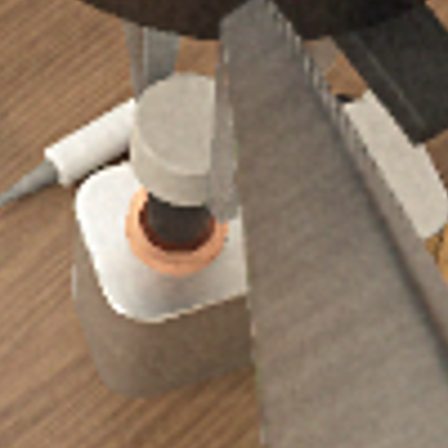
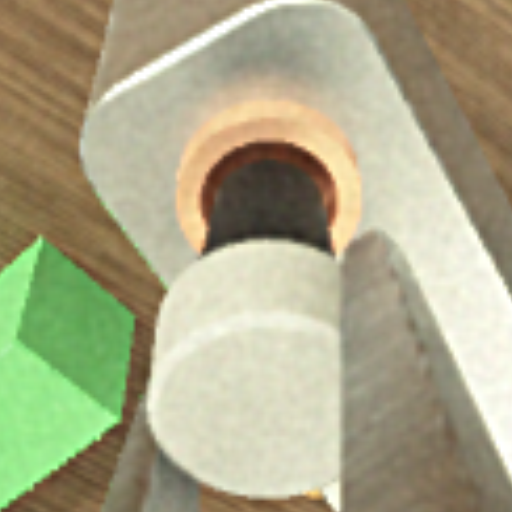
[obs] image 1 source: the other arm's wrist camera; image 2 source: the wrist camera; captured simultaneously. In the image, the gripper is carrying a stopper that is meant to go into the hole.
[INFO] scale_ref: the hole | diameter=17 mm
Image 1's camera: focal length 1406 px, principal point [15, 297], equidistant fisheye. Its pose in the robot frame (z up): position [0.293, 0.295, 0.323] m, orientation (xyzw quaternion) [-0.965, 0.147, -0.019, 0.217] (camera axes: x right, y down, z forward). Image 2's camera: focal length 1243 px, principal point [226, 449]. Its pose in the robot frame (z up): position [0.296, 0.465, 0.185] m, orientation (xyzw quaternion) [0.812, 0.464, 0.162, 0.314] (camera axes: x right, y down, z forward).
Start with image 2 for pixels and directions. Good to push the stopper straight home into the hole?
Yes. It's lined up and straight, so slide it straight in.
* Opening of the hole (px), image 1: [177, 219]
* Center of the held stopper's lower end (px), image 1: [178, 216]
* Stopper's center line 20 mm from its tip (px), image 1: [184, 170]
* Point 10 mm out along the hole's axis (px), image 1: [181, 197]
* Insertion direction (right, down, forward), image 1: [0.03, 0.42, 0.90]
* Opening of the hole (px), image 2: [268, 203]
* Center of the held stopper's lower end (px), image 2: [268, 210]
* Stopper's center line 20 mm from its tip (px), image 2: [267, 304]
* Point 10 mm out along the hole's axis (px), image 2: [268, 247]
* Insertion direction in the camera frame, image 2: [0.03, -0.66, 0.75]
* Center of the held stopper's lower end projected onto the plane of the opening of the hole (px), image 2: [268, 203]
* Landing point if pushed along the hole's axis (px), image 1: [177, 219]
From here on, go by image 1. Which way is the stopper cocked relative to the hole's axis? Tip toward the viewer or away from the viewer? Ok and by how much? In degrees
0°
